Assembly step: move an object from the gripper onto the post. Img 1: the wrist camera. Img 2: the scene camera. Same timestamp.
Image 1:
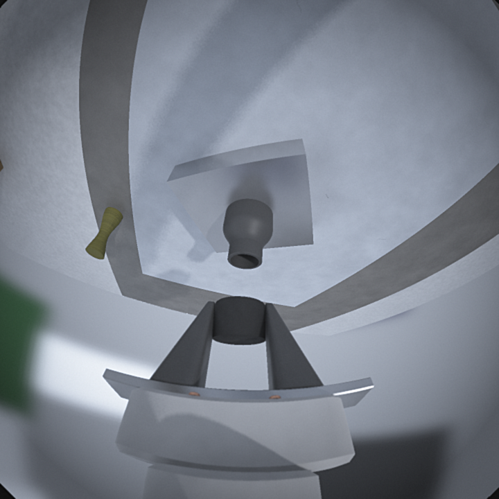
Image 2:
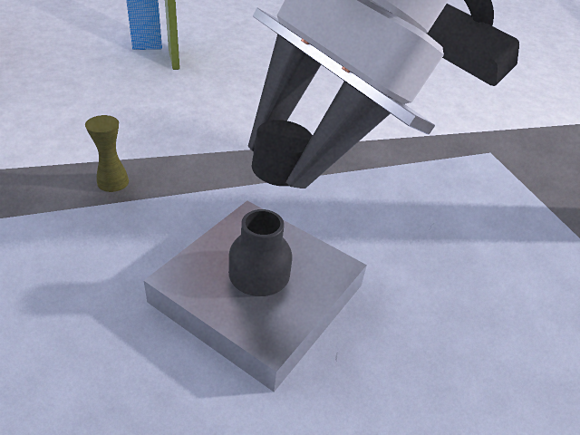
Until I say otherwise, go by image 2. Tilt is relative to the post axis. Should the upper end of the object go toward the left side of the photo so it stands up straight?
Yes
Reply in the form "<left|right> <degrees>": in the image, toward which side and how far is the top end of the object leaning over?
right 5.0
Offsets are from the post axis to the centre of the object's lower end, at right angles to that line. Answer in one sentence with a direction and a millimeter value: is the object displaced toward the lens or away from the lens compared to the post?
It is displaced 5.8 mm away from the lens.
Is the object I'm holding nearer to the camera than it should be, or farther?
It's farther than it should be.
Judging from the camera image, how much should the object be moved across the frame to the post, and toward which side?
7.5 mm toward the left
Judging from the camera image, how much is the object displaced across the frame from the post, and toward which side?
7.5 mm toward the right
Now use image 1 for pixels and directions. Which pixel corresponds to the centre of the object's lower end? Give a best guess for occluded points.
[240, 305]
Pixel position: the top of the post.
[244, 261]
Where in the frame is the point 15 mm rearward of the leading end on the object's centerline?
[239, 326]
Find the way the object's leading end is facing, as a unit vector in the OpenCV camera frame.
[0.01, -0.80, 0.61]
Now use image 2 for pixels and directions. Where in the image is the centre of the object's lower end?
[278, 169]
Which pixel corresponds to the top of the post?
[262, 222]
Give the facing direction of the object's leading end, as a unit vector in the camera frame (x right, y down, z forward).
[-0.17, 0.72, 0.67]
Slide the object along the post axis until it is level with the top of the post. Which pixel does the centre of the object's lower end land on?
[274, 217]
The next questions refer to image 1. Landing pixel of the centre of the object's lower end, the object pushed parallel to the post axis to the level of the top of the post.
[244, 255]
